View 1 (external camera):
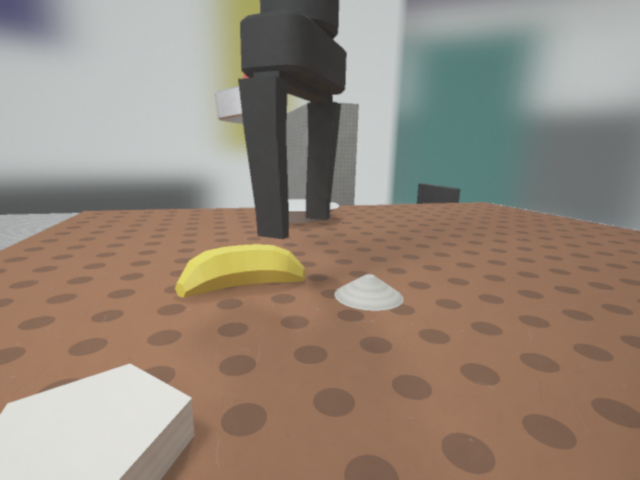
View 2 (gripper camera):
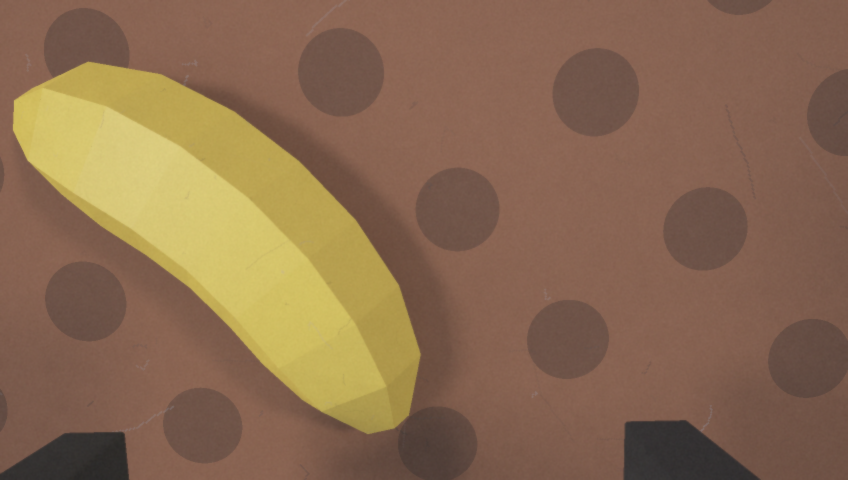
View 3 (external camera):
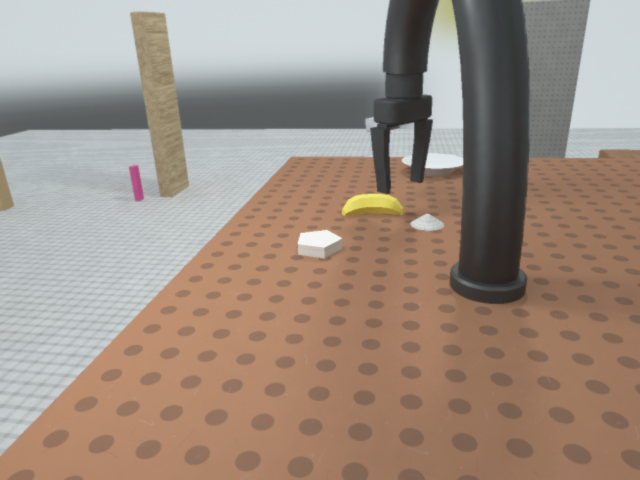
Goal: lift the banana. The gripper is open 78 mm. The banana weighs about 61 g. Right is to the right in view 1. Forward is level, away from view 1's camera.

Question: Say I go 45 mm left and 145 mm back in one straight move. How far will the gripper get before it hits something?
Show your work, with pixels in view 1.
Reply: Path of the gripper's tip: (298, 226) to (185, 285)
Height above the table: 48 mm to 48 mm
Nothing is in the way.
Answer: All the way
